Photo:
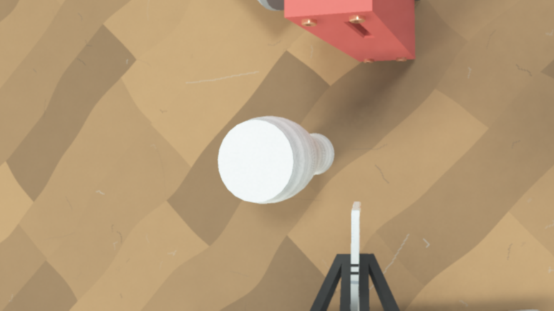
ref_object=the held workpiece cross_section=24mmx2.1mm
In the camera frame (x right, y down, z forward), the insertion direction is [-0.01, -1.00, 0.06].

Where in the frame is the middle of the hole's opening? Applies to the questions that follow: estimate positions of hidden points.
[360, 30]
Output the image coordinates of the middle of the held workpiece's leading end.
[356, 205]
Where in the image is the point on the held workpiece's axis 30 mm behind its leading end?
[355, 308]
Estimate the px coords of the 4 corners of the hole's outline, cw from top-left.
[346, 22], [355, 21], [372, 37], [365, 37]
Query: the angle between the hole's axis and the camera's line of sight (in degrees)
78°
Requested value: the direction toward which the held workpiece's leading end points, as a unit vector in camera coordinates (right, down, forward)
[0.01, -1.00, 0.10]
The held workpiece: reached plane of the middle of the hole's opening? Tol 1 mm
no
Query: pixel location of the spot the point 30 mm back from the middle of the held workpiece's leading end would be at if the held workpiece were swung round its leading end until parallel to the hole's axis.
[357, 307]
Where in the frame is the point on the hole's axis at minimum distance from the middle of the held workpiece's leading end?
[362, 202]
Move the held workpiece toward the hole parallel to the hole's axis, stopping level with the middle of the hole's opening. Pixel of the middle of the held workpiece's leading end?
[354, 26]
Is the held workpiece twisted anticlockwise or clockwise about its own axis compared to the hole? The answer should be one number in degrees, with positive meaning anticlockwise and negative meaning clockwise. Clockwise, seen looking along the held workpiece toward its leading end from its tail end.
-13
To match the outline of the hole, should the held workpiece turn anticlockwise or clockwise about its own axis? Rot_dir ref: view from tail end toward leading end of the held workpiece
anticlockwise
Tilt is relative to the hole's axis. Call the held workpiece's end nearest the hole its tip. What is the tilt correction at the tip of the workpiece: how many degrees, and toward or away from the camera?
2° toward the camera
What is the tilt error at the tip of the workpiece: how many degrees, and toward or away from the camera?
2° away from the camera
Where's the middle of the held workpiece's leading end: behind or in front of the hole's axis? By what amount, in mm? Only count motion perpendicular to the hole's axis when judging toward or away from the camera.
in front, 6 mm
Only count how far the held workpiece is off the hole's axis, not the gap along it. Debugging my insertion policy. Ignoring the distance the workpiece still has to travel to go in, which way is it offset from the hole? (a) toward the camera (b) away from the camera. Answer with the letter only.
a
